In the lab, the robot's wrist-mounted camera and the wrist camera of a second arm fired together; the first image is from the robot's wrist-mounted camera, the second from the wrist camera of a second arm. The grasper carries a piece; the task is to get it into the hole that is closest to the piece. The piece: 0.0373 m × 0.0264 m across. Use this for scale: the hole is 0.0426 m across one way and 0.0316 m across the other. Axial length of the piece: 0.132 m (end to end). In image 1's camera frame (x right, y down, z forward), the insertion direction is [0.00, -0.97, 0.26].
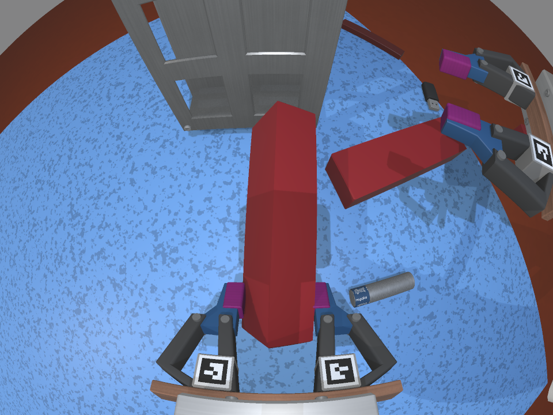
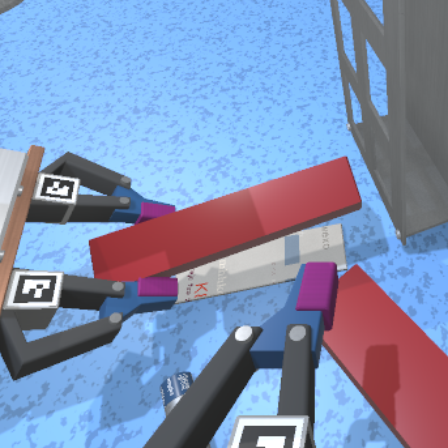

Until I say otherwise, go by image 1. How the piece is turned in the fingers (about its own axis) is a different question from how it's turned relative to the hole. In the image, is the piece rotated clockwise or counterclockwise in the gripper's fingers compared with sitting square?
clockwise
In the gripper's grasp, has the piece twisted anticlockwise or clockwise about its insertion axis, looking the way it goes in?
Clockwise
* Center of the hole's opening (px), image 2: (380, 166)
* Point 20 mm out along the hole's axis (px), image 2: (348, 177)
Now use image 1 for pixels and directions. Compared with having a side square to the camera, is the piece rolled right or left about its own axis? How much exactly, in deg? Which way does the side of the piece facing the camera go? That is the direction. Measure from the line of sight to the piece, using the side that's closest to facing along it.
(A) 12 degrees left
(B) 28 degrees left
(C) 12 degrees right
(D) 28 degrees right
D
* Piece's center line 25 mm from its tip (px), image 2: (313, 198)
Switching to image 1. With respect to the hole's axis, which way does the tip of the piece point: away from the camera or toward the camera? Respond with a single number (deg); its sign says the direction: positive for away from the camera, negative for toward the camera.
-4
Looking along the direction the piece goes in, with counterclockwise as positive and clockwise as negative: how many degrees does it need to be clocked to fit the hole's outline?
28°
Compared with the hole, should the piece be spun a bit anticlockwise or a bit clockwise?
anticlockwise
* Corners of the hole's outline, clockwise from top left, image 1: (249, 75), (301, 75), (297, 115), (254, 115)
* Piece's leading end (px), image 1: (282, 119)
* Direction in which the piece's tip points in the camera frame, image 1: [0.04, -0.98, 0.19]
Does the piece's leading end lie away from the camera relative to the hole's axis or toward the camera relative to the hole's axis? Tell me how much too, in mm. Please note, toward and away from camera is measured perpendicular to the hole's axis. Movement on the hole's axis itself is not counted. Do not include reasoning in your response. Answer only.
2.8 mm away
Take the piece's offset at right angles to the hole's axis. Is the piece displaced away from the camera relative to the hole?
Yes
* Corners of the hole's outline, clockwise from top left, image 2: (369, 123), (389, 162), (391, 207), (374, 170)
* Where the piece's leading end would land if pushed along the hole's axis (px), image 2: (383, 174)
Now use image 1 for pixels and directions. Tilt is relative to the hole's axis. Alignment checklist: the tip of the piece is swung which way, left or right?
right
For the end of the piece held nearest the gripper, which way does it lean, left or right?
left
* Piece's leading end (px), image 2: (354, 183)
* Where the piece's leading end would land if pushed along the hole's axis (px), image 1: (281, 99)
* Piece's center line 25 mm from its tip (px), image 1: (280, 154)
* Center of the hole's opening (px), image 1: (275, 96)
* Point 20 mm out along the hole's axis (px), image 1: (275, 120)
